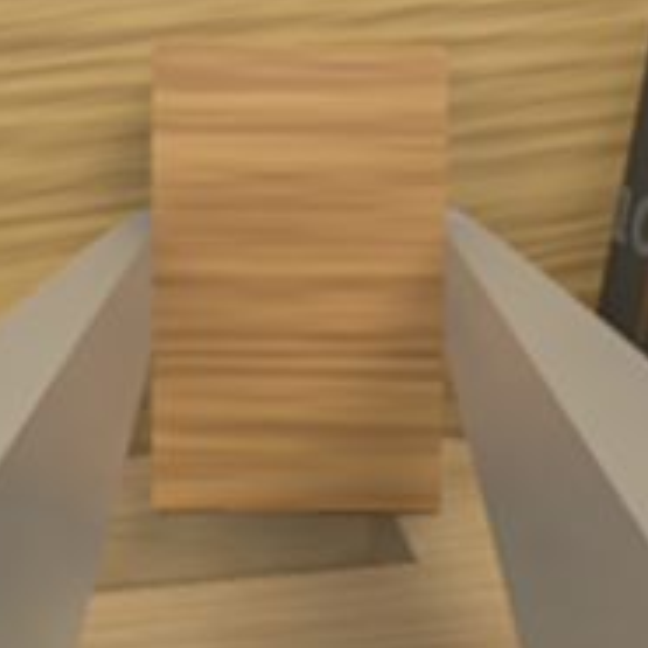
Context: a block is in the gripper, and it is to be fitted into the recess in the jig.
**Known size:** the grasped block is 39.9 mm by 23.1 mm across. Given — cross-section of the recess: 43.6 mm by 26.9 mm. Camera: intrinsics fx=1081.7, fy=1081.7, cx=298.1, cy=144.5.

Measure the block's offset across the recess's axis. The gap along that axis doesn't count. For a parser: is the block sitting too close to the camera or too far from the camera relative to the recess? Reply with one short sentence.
It is too far from the camera.
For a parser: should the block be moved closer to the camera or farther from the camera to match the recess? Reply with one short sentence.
It should be moved closer to the camera.
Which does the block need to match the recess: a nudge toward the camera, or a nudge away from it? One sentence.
It needs a nudge toward the camera.
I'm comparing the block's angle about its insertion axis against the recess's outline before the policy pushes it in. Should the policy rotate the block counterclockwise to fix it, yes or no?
Yes.
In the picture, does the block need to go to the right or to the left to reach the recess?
It needs to go to the left.
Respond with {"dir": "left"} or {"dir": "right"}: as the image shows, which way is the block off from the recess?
{"dir": "right"}
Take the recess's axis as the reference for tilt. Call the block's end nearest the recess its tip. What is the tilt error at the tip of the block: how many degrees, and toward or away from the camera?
5° toward the camera
